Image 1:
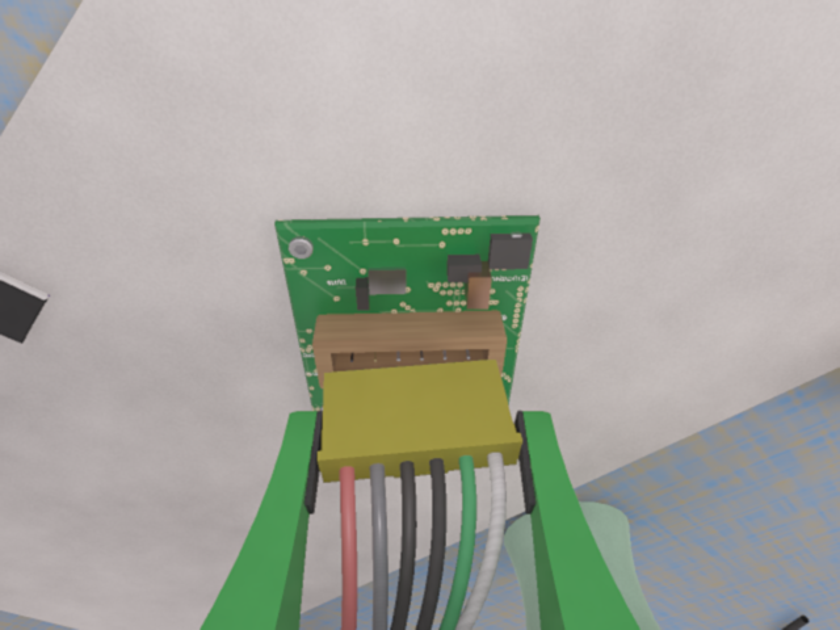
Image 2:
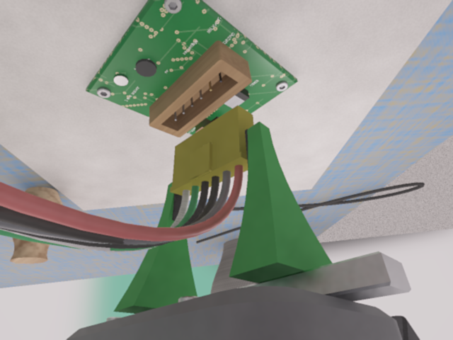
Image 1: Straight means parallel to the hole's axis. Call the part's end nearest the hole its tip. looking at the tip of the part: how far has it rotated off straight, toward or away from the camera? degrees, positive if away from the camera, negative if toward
-4°
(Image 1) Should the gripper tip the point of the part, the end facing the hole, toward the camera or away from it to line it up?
Away from it
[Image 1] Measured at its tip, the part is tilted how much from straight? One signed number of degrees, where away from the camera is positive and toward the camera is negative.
-4°
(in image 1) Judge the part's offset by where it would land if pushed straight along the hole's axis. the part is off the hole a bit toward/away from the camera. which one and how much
toward, 7 mm
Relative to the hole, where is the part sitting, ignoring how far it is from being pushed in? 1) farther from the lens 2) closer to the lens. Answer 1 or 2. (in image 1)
2
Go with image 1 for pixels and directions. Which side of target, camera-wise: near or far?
Near.
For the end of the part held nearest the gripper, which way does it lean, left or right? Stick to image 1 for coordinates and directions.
right
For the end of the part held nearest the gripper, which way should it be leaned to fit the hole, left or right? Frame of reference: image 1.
left
